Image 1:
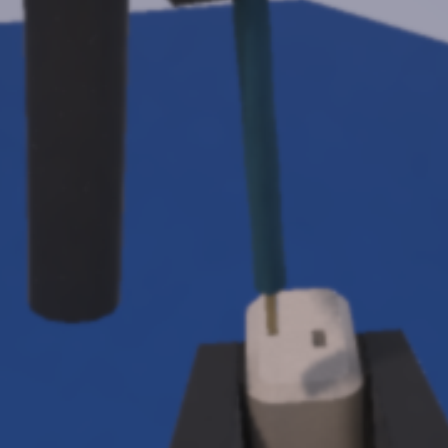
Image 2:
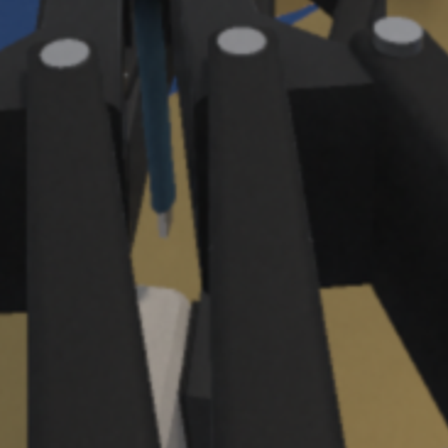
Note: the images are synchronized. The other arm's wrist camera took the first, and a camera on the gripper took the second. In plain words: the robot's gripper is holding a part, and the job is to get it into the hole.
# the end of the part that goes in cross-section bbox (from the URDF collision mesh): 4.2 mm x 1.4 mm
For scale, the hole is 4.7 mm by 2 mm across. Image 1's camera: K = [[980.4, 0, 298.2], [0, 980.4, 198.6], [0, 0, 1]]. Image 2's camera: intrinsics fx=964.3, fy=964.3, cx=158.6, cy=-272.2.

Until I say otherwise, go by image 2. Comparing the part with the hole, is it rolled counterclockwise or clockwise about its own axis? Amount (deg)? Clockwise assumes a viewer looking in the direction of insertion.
3 deg clockwise
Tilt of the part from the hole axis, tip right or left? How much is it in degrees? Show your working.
Tip at (166, 228)
30 mm back along its center line: (153, 79)
If it were straight, that would be at (154, 81)
The difference has a component of 0.5 px left
At about 6.35 px/mm, that's 0.5 / 6.35 = 0.1 mm
Its rear end leans asin(0.1 / 30) = 0° that way
=> 0 deg
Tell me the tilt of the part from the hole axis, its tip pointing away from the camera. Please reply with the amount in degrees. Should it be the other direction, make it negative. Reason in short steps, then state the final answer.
Tip at (166, 228)
30 mm back along its center line: (153, 79)
If it were straight, that would be at (154, 81)
The difference has a component of 2.3 px farther from the camera
At about 4.28 px/mm, that's 2.3 / 4.28 = 0.5 mm
Its rear end leans asin(0.5 / 30) = 1° that way, so its tip points closer to the camera
=> -1
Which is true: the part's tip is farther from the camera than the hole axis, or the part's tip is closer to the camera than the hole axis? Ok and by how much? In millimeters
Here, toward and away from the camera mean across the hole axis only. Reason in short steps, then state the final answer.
Image 2: tip at (166, 228), hole at (116, 344)
Image 1: tip at (273, 327), hole at (319, 338)
Let g be the gap along the axis, d the offset away from image 2's camera, and s the offset to the right in image 2
s ≈ 9.8 mm
In image 2 it looks 15.0 mm out along the axis: 0.62 g + 0.78 d - 0.03 s = 15.0
In image 1 it looks 1.8 mm out along the axis: 0.85 g - 0.49 d - 0.17 s = 1.8
Solving: g = 10.5 mm, d = 11.2 mm
=> 11.2 mm farther
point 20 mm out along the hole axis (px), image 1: (311, 211)
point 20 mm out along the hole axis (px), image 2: (106, 248)
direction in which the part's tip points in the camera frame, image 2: [0.07, 0.95, 0.31]
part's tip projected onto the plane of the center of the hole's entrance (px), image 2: (170, 275)
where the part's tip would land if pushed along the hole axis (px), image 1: (279, 396)
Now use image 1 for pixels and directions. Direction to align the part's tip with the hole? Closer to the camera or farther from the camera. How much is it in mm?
13.7 mm farther
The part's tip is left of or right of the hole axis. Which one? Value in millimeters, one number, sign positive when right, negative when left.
-6.0
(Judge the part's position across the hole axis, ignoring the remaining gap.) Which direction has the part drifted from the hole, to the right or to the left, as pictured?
It has drifted to the left.
